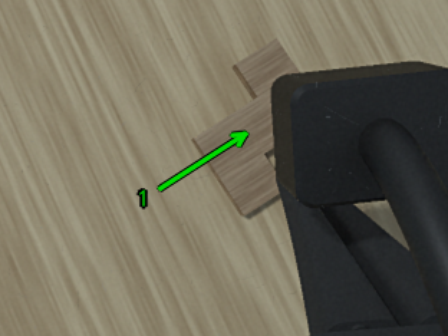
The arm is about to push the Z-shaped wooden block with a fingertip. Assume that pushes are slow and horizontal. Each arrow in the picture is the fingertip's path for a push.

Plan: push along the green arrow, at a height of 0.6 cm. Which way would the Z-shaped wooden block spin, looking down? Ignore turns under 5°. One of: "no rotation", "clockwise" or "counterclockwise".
no rotation
